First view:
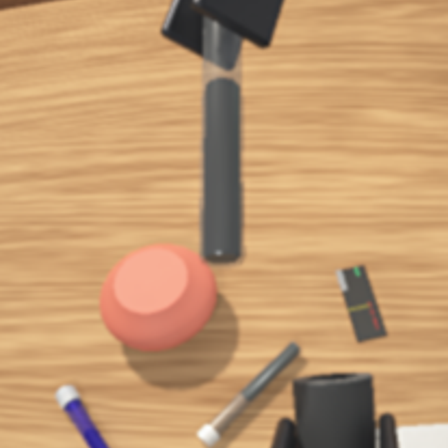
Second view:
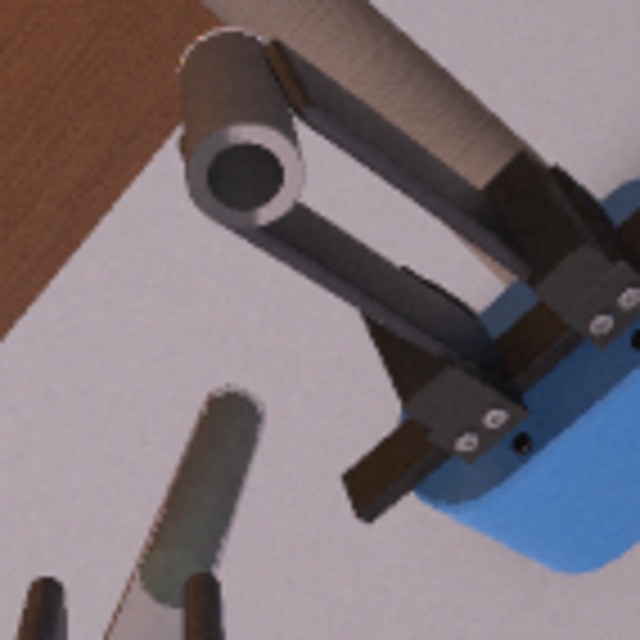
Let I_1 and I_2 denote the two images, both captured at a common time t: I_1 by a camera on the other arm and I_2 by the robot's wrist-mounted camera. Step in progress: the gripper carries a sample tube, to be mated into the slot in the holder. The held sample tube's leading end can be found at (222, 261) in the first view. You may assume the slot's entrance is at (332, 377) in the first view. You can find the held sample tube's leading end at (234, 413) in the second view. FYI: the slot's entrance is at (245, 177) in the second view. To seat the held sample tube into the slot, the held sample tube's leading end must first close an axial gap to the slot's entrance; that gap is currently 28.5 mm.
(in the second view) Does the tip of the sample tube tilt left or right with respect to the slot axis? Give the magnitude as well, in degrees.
right, 11.0°

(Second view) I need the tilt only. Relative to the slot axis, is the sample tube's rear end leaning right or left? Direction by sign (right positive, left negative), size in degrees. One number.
-11.0

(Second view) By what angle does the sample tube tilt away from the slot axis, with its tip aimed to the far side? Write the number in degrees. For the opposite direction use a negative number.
12.7

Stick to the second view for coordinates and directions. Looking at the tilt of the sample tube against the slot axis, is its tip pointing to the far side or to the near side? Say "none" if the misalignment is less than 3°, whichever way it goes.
far side

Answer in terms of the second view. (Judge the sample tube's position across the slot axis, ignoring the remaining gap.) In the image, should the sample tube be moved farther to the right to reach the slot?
Yes

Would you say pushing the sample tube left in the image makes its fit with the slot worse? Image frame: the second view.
Yes

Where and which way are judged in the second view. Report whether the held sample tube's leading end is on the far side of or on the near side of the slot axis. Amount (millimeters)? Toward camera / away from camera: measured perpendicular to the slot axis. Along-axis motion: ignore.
far side, 24.9 mm

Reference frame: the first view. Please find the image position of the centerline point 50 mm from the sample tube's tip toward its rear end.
(222, 77)

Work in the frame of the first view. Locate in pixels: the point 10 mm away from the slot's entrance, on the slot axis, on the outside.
(329, 335)

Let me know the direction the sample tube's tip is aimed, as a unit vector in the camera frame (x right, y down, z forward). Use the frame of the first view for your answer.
[0.03, 0.96, -0.28]

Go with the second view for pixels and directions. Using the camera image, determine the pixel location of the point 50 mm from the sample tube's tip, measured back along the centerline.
(167, 594)

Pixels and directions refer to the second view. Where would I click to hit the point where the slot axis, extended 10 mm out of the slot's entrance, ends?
(250, 207)

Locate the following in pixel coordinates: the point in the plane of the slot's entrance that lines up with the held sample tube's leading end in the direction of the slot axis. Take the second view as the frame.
(225, 309)

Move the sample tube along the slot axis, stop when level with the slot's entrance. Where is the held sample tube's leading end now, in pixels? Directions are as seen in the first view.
(232, 390)

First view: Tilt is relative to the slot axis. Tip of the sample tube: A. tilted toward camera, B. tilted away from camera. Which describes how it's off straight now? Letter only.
A
